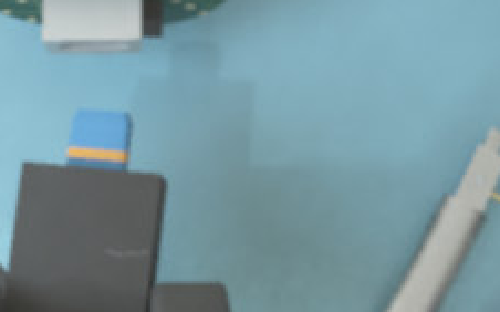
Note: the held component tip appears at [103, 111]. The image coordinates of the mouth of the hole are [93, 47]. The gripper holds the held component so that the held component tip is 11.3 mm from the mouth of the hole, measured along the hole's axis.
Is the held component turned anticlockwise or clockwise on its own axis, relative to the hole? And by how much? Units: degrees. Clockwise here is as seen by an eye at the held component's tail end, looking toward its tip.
7.0 degrees anticlockwise

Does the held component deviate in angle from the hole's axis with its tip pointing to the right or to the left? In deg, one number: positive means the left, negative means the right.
-6.9

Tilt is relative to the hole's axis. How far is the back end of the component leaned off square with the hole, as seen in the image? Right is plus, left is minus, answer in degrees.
-6.9°

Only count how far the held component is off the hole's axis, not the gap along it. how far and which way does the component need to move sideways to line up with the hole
2 mm left

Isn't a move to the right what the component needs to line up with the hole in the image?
No

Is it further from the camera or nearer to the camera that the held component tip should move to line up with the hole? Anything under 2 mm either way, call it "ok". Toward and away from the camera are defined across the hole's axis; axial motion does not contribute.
further

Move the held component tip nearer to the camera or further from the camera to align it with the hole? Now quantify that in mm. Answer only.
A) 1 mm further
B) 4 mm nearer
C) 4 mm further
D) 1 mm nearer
C

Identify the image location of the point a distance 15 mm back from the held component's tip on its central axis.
[91, 210]

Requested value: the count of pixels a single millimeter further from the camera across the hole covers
1.7

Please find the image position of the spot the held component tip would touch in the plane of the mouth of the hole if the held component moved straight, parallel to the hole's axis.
[103, 40]
